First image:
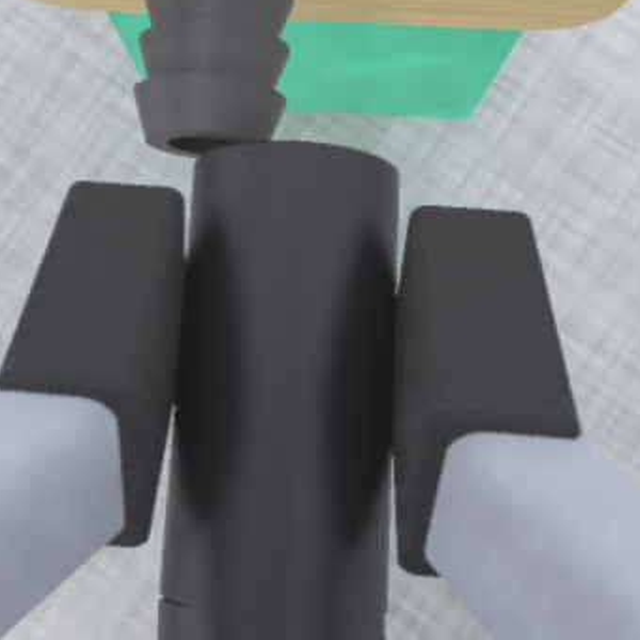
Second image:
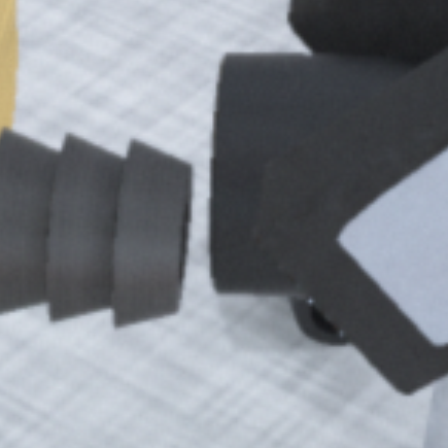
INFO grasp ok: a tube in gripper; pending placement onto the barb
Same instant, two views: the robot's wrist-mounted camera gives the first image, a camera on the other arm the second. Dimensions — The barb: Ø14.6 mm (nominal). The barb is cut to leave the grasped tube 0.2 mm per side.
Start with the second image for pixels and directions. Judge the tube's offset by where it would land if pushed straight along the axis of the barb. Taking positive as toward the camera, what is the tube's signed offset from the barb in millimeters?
-6.8 mm
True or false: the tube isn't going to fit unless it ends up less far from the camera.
True
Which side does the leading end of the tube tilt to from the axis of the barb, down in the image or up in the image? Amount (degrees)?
3.2° down
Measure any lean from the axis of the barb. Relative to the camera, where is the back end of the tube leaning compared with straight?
Toward the camera
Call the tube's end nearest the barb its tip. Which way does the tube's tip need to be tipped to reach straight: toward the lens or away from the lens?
Toward the lens, by 1.7°.
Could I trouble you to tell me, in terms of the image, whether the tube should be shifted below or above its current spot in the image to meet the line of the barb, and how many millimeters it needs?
Below, 5.2 mm
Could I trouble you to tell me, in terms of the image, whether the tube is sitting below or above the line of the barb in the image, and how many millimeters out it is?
Above, 5.2 mm
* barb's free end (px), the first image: (205, 146)
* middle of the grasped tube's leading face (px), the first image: (296, 170)
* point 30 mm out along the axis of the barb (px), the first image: (178, 478)
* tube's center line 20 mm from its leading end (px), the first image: (283, 390)
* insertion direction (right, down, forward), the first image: [0.08, -0.98, 0.19]
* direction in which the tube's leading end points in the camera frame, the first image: [0.07, -0.97, 0.25]
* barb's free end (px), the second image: (184, 239)
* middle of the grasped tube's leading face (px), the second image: (219, 174)
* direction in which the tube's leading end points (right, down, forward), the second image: [-0.99, -0.05, 0.14]
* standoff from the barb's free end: 1.8 mm
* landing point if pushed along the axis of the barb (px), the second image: (196, 172)
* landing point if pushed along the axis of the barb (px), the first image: (297, 151)
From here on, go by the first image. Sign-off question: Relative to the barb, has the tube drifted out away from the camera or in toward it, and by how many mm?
In toward the camera, 0.7 mm
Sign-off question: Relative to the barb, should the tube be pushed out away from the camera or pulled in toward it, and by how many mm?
Out away from the camera, 0.7 mm
